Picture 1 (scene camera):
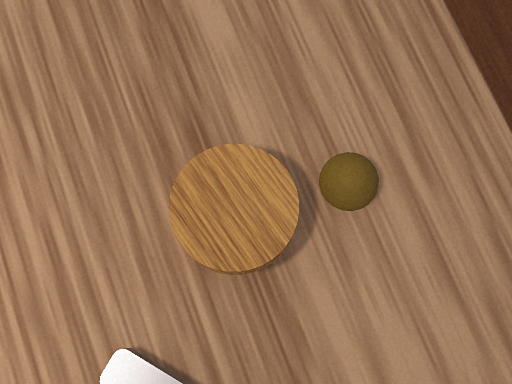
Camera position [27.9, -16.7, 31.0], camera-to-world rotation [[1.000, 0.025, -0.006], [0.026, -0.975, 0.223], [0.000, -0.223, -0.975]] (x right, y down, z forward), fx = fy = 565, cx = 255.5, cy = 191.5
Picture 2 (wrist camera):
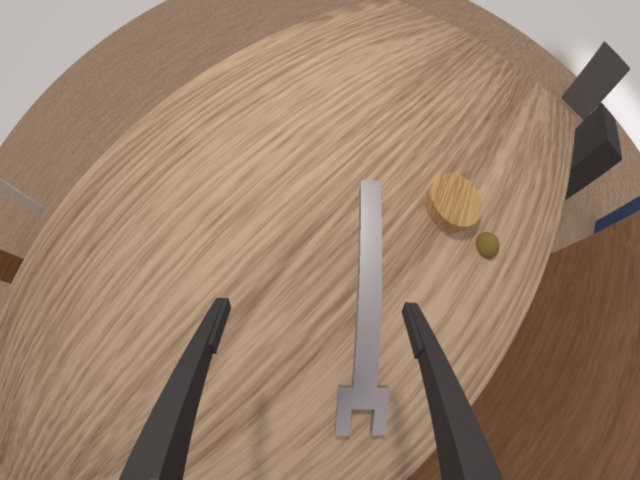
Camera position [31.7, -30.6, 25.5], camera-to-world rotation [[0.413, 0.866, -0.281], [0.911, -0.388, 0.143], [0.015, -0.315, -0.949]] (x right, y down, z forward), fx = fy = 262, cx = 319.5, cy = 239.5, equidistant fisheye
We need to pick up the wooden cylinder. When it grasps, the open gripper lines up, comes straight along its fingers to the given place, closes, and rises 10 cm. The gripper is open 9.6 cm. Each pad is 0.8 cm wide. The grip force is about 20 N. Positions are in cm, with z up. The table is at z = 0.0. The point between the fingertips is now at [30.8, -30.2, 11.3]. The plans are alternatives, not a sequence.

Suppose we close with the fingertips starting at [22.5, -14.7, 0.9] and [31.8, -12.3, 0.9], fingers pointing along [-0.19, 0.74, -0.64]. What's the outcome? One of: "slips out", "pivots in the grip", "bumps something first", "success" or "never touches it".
slips out

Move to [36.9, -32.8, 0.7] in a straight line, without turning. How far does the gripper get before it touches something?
About 11.5 cm

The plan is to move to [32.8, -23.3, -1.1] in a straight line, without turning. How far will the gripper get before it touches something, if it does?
About 12.8 cm

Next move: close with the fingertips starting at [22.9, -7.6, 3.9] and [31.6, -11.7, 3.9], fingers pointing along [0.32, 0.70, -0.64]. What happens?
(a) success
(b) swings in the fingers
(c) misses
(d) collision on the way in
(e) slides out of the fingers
c

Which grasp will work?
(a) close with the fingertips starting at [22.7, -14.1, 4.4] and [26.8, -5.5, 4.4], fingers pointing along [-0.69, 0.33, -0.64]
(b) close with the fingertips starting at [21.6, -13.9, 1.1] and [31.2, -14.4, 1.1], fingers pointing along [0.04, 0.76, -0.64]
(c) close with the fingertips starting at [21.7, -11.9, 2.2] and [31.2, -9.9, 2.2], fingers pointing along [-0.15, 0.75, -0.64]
(c)

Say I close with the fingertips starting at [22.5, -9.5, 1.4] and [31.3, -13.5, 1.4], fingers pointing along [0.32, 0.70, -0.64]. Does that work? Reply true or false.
true

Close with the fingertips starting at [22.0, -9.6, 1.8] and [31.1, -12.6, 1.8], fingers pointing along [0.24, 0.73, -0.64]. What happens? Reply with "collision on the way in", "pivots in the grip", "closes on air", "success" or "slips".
success

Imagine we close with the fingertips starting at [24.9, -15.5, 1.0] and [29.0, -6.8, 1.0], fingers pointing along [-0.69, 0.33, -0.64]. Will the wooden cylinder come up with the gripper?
Yes.
